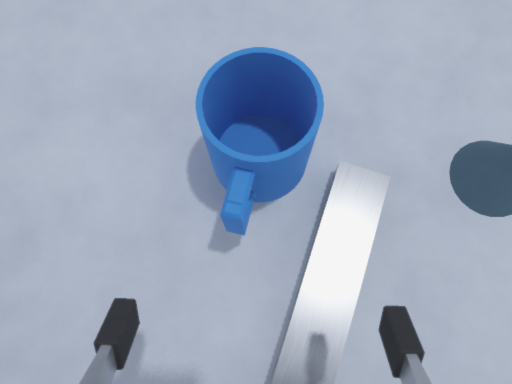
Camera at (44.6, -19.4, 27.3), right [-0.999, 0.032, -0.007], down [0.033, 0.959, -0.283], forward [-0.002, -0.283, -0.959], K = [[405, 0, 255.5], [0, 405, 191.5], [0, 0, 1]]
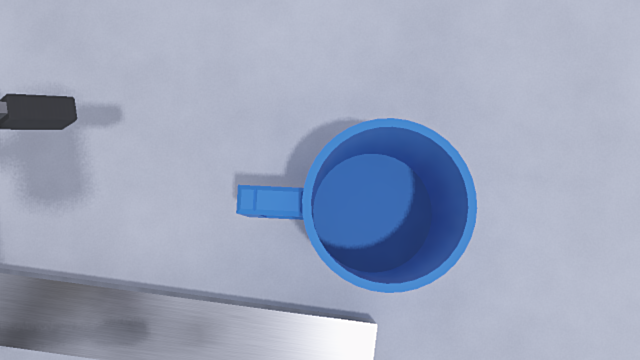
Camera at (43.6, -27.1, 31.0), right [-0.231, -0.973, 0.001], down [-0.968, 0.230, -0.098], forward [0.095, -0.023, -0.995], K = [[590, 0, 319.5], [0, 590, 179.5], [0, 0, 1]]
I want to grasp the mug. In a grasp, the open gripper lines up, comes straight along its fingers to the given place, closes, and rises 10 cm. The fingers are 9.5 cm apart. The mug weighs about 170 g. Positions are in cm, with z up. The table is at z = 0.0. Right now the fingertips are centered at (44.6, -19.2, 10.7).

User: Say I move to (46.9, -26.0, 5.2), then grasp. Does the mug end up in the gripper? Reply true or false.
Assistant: true
